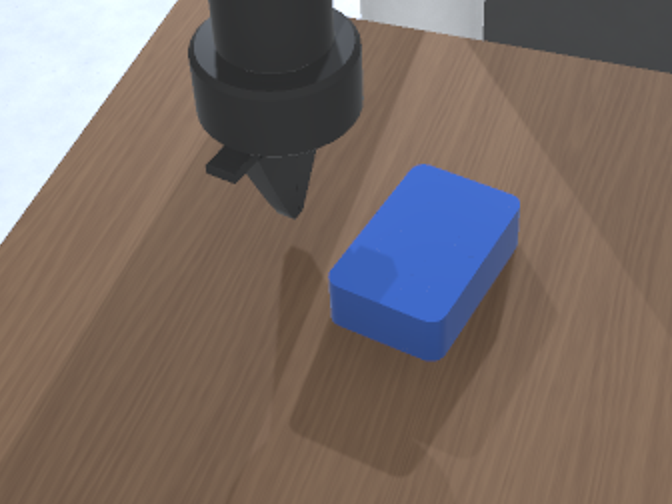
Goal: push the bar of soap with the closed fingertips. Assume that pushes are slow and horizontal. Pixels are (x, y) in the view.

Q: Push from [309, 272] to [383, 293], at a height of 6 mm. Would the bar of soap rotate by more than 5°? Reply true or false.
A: true
